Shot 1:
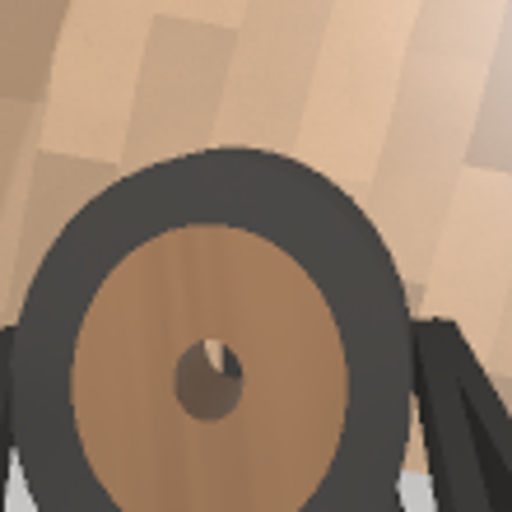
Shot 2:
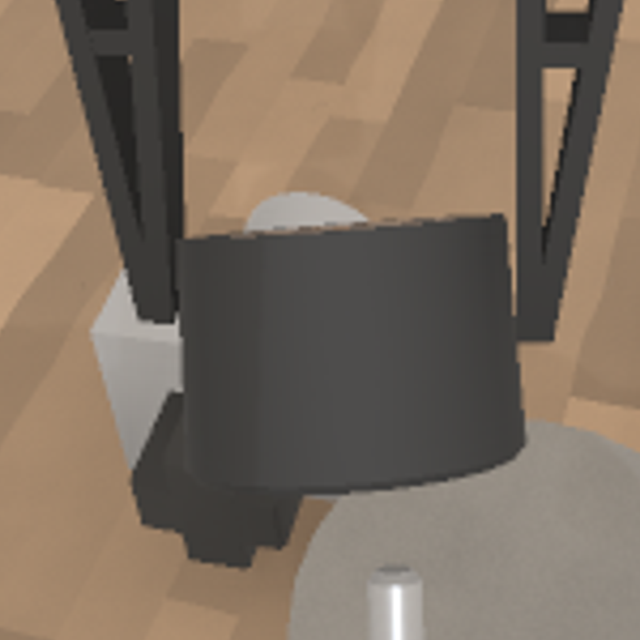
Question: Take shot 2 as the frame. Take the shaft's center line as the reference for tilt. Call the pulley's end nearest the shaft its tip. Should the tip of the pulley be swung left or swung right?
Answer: It should be swung left.
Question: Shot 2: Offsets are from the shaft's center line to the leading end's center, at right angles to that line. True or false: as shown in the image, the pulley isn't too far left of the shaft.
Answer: False
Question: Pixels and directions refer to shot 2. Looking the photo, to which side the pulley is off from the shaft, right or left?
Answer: Left
